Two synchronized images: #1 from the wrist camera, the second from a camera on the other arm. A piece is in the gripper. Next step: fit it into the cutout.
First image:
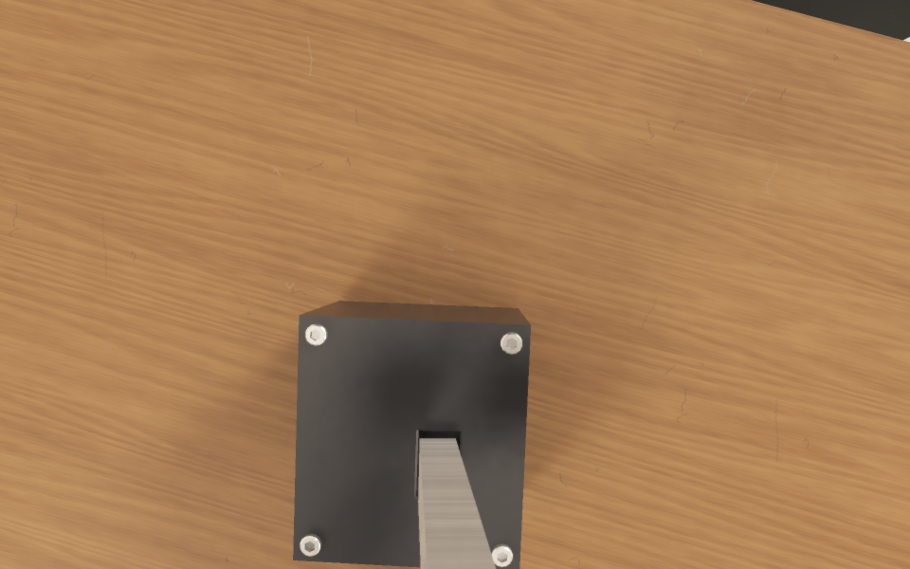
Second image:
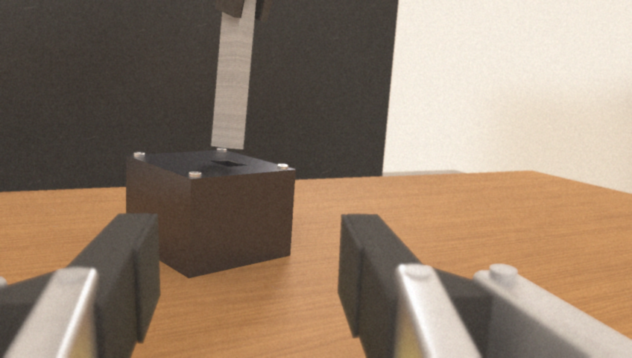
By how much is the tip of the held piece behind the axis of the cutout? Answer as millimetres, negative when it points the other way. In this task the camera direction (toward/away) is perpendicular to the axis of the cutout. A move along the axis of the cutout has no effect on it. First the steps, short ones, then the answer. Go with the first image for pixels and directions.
The first image: leading end at x=437, y=470, cutout at x=438, y=465
The second image: leading end at x=227, y=147, cutout at x=228, y=163
Let g be the gap along the axis, d the offset away from the first image's camera, and s the offset to the right in the first image
s ≈ -0.1 mm
In the first image it looks 1.3 mm out along the axis: 0.35 g + 0.94 d = 1.3
In the second image it looks 9.1 mm out along the axis: 0.98 g - 0.16 d + 0.08 s = 9.1
Solving: g = 9.0 mm, d = -2.0 mm
Final answer: -2.0

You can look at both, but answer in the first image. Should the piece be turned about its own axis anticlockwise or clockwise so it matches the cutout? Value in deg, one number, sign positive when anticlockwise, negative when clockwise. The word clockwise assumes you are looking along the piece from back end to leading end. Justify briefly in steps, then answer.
Across its leading end, its midline runs from x=418, y=470 to x=455, y=470
Matched to the cutout, that would run from x=418, y=469 to x=455, y=470
So it's rolled about 1° anticlockwise
Final answer: -1

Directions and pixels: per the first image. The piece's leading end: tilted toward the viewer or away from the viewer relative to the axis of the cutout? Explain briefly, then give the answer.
If it were straight, the piece would be seen about 21° from end-on
It's seen about 17° from end-on
Its back end leans 21 - 17 = 4° toward the viewer, so its leading end points away from the viewer
Final answer: Away

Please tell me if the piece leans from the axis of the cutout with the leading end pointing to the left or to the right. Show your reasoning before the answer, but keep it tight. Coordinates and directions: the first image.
Leading end at x=437, y=470
50 mm back along its center line: x=448, y=544
If it were straight, that would be at x=420, y=561
The difference has a component of 23.8 px to the right
At about 5.04 px/mm, that's 23.8 / 5.04 = 4.7 mm
Its back end leans asin(4.7 / 50) = 5° that way, so its leading end points to the left
Final answer: Left
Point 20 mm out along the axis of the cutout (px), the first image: x=433, y=492
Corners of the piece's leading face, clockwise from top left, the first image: x=419, y=438, x=455, y=438, x=454, y=501, x=418, y=501
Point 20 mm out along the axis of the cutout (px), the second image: x=229, y=129
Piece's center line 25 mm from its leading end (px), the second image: x=230, y=104
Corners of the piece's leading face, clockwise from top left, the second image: x=211, y=145, x=225, y=146, x=243, y=149, x=228, y=148
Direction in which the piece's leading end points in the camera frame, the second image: [-0.10, 0.99, 0.07]
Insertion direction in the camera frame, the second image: [-0.07, 0.98, 0.20]
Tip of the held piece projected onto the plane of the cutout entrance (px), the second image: x=226, y=162
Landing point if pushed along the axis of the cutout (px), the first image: x=438, y=459

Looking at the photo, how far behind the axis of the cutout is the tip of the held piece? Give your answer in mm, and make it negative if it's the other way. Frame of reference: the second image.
1.6

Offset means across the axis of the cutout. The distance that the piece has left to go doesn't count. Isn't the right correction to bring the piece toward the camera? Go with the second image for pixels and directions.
Yes

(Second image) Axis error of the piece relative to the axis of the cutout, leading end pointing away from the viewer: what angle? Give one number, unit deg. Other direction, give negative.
-7

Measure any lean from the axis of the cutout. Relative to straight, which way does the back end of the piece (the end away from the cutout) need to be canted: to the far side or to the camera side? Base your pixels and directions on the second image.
Camera side

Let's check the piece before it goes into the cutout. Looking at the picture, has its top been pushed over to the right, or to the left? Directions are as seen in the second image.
Right

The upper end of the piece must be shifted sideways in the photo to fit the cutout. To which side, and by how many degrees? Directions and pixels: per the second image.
Left, 3°
